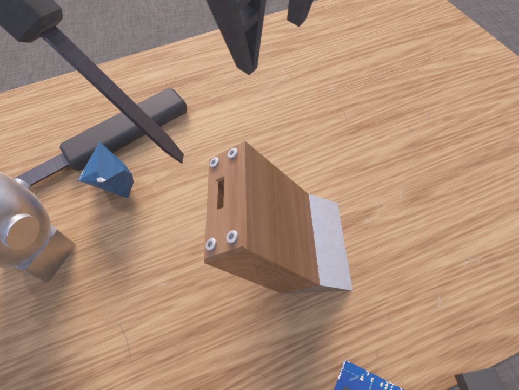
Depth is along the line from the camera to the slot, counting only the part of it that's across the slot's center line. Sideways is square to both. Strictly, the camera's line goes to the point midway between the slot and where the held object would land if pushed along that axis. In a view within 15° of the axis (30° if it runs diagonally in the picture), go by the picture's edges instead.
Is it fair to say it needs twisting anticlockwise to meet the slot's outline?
No

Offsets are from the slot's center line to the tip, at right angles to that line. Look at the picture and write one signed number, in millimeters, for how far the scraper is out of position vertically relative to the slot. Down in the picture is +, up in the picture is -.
-3.9 mm

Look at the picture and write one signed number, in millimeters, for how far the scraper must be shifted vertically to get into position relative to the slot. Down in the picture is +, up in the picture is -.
+3.9 mm

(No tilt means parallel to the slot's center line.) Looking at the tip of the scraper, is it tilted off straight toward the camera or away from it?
Toward

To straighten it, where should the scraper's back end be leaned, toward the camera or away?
It should be leaned toward the camera.

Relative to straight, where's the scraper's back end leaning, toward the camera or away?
It's leaning away from the camera.

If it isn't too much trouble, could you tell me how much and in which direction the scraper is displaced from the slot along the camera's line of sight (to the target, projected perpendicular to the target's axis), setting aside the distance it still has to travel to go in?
6.0 mm away from the camera

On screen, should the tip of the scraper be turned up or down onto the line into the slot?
up

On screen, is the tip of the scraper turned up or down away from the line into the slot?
down

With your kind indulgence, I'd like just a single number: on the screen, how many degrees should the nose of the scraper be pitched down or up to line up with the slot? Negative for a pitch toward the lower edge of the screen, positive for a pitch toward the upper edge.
+10°
